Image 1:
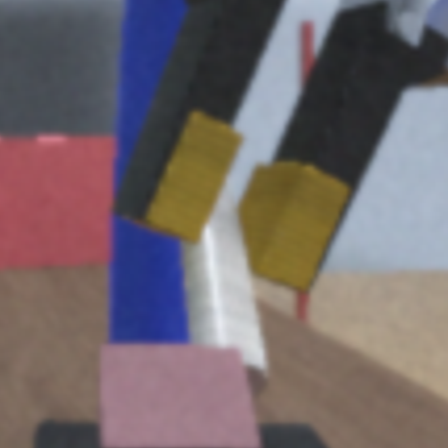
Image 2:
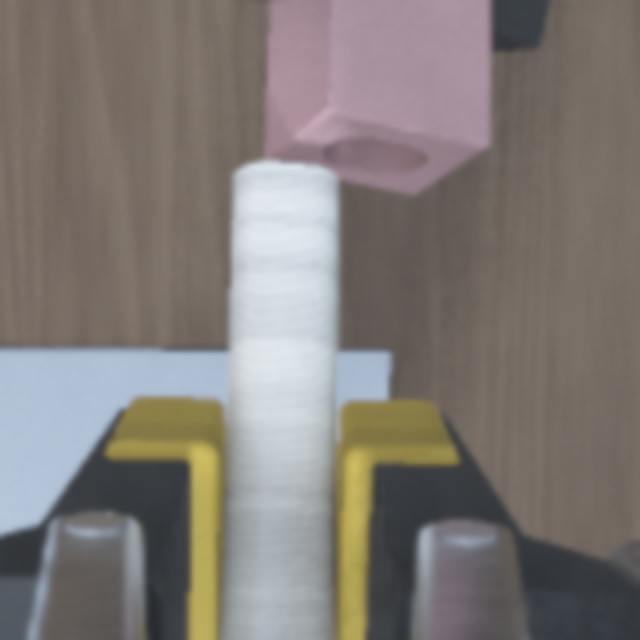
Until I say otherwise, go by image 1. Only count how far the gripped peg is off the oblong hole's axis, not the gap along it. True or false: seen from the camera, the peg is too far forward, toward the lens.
False

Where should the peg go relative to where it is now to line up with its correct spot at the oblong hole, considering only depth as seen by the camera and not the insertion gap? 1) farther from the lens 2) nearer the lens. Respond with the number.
2

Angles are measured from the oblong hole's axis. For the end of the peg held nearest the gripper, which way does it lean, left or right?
right

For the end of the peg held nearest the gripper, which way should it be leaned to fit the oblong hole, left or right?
left

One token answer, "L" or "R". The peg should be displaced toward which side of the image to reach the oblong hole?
L

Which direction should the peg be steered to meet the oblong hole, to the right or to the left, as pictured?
It should be steered to the left.

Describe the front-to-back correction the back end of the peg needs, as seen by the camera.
Leaning away from the camera

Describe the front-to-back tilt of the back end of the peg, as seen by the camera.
Leaning toward the camera
